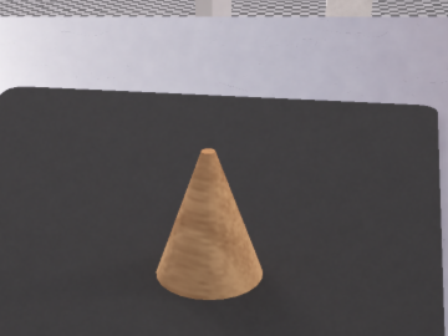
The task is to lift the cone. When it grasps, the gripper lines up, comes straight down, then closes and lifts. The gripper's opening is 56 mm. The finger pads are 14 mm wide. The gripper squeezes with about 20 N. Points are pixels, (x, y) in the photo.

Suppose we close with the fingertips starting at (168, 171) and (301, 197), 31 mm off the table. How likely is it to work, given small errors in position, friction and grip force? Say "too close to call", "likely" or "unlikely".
unlikely
